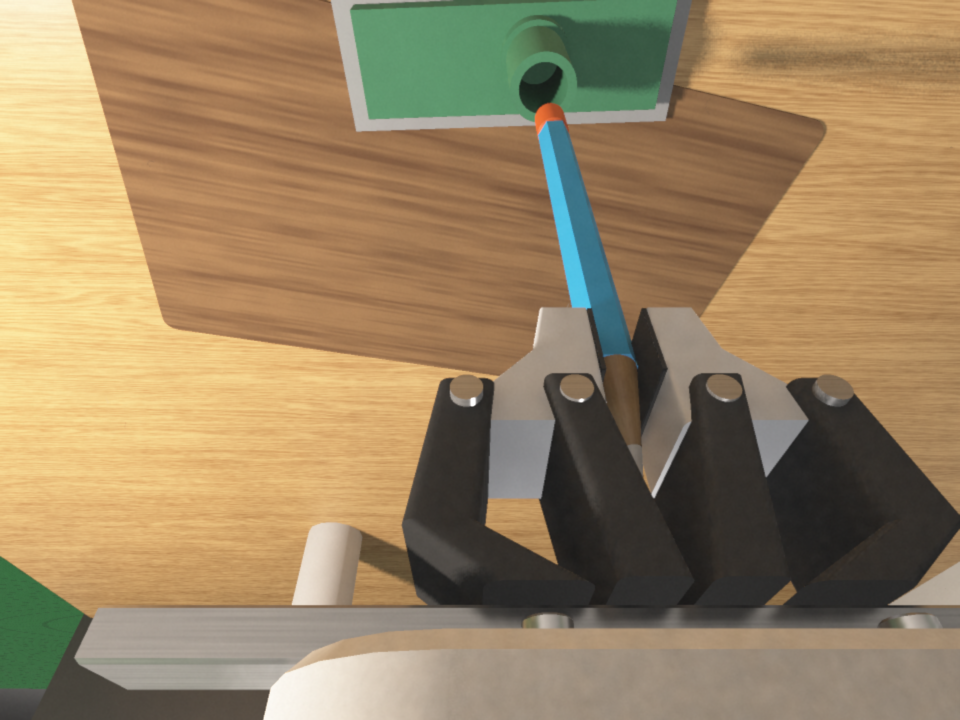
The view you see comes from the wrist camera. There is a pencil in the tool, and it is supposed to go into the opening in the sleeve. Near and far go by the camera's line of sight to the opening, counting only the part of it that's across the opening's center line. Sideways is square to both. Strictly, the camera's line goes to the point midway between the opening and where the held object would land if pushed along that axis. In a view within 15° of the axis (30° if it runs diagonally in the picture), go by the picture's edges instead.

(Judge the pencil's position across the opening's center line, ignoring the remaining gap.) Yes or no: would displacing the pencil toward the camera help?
Yes
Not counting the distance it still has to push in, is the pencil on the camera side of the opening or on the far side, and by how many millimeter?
On the far side, 2.1 mm.
